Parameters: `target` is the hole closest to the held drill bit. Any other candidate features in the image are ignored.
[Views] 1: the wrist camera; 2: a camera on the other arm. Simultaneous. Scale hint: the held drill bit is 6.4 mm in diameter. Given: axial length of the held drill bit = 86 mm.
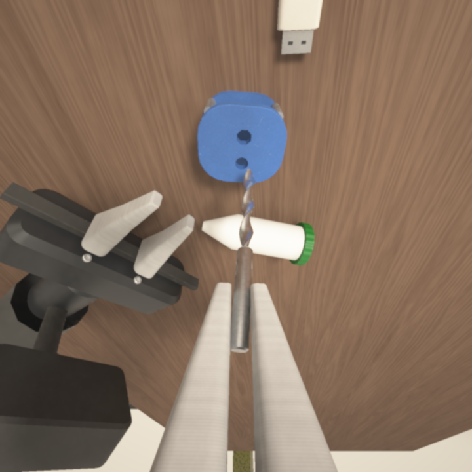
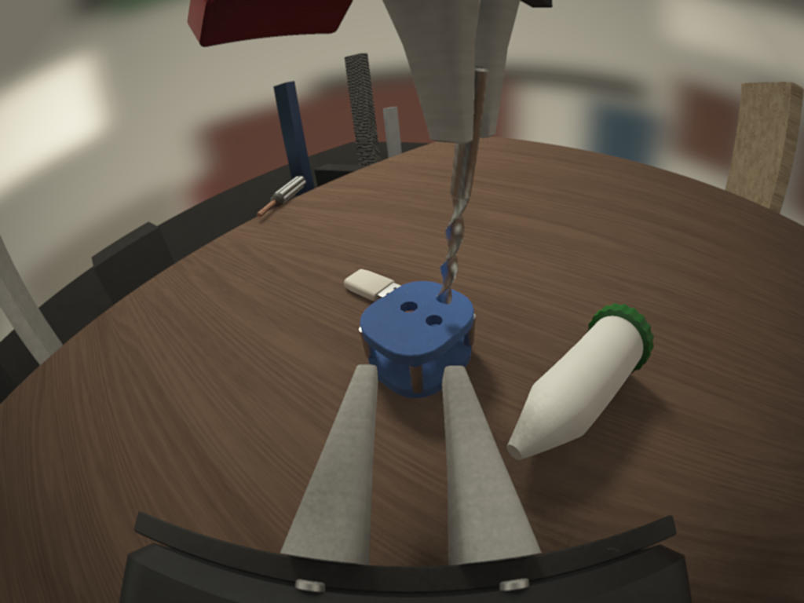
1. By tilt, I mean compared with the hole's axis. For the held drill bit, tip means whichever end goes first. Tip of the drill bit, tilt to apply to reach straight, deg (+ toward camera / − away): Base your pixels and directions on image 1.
-11.7°
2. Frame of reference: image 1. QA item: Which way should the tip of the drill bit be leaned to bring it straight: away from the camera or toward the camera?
The tip should be leaned 11.7° away from the camera.
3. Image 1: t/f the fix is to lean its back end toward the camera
true
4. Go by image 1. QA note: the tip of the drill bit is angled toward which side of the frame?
Right
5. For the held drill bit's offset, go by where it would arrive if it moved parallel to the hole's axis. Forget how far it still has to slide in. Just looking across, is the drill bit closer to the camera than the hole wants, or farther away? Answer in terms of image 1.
farther away
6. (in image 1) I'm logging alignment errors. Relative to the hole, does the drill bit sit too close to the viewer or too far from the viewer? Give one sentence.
It sits too far from the viewer.
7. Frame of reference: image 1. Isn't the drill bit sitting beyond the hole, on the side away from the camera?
Yes
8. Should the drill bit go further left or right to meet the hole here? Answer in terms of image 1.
left
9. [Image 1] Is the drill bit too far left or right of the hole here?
right
